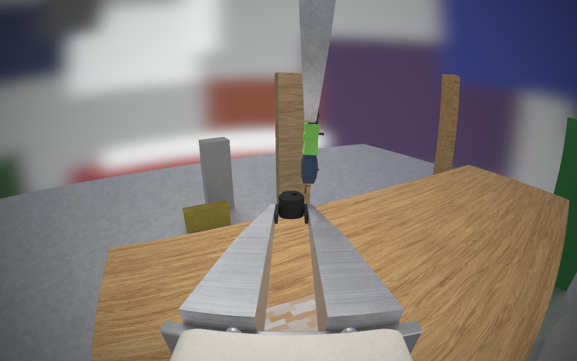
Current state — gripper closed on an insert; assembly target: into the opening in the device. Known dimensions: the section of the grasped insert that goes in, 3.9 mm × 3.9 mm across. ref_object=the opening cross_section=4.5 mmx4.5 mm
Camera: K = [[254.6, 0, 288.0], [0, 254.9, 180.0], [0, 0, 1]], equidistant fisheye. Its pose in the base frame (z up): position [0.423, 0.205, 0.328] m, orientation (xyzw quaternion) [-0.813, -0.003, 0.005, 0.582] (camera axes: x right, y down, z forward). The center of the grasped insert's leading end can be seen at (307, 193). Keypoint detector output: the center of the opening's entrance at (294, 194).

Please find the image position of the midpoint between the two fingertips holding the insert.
(310, 121)

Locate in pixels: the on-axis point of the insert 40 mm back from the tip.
(311, 134)

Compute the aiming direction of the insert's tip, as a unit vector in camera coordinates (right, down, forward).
[-0.05, 0.96, 0.28]

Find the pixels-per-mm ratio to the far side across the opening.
0.5

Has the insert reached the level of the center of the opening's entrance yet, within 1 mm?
Yes

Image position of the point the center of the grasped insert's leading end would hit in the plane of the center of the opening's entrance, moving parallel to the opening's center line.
(307, 194)

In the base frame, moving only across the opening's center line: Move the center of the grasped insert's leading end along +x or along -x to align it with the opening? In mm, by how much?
-x, 8.4 mm

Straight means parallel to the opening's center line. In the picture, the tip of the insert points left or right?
left

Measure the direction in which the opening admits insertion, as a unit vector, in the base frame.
[0.00, -0.04, -1.00]

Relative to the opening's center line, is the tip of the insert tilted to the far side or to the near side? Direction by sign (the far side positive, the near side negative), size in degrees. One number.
0

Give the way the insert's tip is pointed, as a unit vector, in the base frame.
[-0.06, -0.04, -1.00]
